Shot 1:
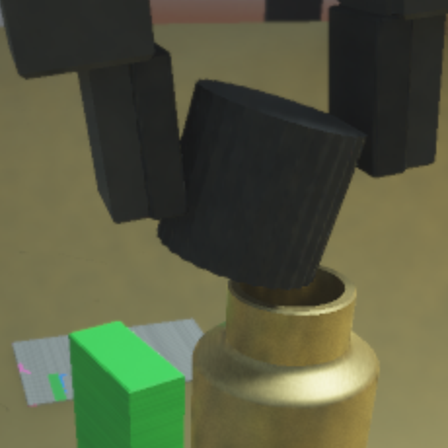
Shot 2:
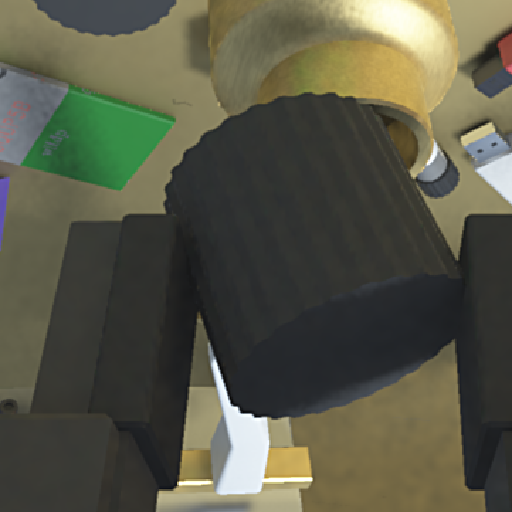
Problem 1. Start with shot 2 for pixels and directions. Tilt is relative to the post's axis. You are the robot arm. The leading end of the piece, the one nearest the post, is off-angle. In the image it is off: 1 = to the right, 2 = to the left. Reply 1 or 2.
2
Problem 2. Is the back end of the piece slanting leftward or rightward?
It slants rightward.
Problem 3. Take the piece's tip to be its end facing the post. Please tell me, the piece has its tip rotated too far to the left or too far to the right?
Too far to the left.
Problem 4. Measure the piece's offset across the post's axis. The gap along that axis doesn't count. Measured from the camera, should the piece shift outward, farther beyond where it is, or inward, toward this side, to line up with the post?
Outward
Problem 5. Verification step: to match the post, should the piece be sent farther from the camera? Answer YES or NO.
YES
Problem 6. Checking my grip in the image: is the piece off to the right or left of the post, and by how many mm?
Left, 10.5 mm
